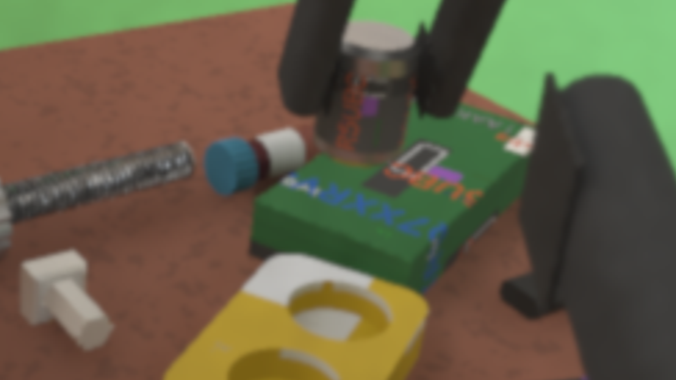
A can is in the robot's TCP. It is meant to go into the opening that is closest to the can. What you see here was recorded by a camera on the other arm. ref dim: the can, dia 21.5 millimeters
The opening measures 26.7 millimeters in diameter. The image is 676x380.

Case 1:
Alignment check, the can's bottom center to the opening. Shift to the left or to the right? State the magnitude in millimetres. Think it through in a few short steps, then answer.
Bottom at (356, 150), opening at (339, 309)
Gap along the axis ≈ 44.7 mm
Pushed straight in, it lands at (331, 307)
Its miss has a component of 8.4 px to the left
Scale that way ≈ 3.97 px/mm
Offset = 8.4 / 3.97 = 2.1 mm
=> Right, 2.1 mm
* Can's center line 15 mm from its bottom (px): (365, 92)
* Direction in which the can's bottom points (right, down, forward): [-0.10, 0.88, 0.46]
